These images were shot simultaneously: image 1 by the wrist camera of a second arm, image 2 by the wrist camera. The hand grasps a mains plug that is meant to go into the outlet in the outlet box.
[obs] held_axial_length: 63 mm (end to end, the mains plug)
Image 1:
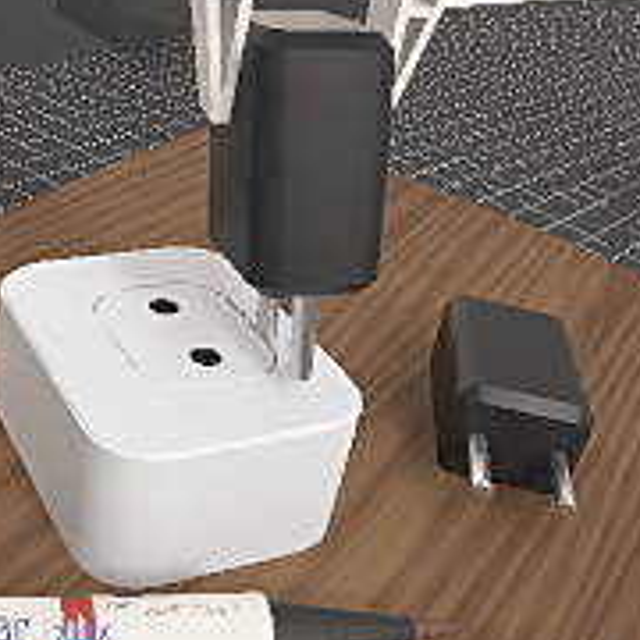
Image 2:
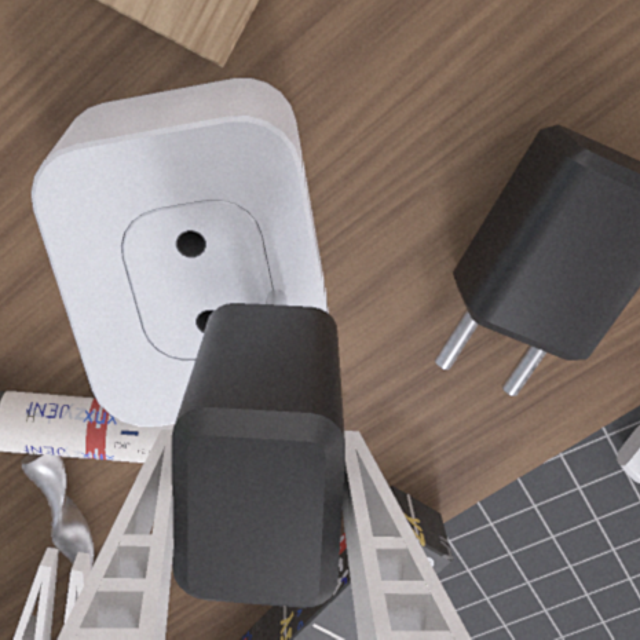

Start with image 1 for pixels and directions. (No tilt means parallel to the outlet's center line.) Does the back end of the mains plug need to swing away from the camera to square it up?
No
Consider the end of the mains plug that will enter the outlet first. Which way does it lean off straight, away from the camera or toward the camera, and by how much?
Toward the camera, 6°
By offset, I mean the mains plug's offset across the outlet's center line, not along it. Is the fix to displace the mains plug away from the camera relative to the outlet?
Yes
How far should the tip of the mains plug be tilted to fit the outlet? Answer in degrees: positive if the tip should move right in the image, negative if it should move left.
-6°
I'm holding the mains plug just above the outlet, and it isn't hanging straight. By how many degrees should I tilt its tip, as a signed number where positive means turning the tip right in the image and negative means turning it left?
-6°
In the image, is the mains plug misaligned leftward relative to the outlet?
No
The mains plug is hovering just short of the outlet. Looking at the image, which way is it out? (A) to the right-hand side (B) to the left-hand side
A
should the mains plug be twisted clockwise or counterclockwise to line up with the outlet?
counterclockwise
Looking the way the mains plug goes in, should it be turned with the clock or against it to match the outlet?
Against it
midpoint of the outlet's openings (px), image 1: (184, 330)
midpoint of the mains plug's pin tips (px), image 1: (282, 355)
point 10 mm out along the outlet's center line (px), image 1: (190, 286)
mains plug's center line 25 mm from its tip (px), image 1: (290, 230)
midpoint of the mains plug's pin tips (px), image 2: (275, 339)
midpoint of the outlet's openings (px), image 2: (200, 284)
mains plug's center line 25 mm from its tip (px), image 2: (269, 394)
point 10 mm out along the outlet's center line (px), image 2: (197, 307)
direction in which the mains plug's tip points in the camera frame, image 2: [0.08, -0.28, 0.96]
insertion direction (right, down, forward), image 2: [0.02, -0.41, 0.91]
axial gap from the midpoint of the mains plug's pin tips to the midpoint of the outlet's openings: 1.7 mm
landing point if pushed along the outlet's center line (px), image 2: (275, 335)
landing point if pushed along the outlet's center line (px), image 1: (280, 363)
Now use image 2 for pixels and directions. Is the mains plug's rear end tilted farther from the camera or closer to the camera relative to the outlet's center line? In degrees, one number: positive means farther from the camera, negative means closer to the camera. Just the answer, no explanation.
-8
